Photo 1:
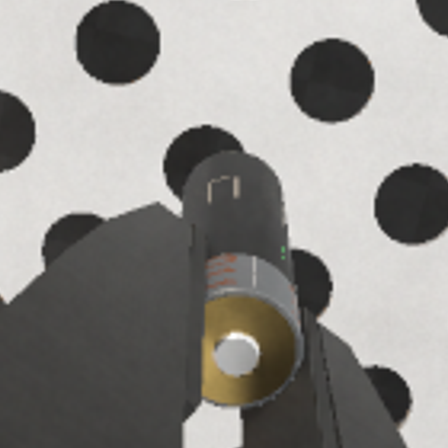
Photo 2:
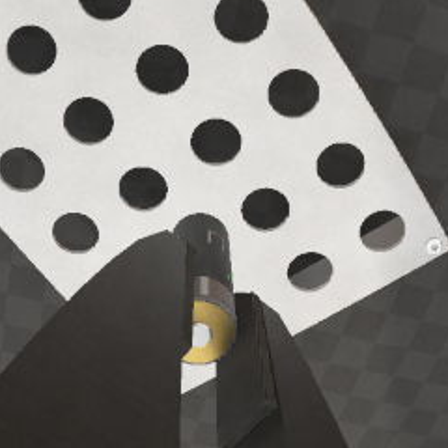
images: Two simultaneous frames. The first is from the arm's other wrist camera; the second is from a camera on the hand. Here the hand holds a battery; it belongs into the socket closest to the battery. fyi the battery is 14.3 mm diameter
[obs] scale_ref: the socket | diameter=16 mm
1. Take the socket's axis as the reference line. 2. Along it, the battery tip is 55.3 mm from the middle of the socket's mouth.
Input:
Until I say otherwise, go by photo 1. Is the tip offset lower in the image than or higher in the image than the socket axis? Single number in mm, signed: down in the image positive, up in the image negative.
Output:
-4.2
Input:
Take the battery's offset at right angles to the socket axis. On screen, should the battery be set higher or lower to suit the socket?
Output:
lower
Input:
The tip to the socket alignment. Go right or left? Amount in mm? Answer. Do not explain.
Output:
left, 3.7 mm
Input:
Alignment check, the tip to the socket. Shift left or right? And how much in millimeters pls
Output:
left, 3.7 mm
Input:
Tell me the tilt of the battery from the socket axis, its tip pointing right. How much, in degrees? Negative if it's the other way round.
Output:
1
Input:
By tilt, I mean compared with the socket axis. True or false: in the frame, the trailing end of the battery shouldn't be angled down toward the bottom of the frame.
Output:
True
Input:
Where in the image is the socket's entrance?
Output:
(205, 167)
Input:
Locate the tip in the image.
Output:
(233, 198)
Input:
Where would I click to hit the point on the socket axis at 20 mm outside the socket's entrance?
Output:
(206, 185)
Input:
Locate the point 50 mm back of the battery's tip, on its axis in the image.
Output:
(236, 351)
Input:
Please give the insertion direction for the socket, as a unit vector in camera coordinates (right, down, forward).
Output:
[-0.02, -0.25, 0.97]
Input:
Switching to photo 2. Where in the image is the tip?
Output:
(200, 239)
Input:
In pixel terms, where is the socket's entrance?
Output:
(216, 142)
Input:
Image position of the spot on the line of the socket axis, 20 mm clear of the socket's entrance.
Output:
(215, 167)
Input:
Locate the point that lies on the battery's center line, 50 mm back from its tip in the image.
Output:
(198, 332)
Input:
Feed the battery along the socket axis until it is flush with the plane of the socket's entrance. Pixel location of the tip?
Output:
(204, 154)
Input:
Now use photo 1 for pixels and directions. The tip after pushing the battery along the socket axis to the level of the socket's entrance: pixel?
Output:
(225, 145)
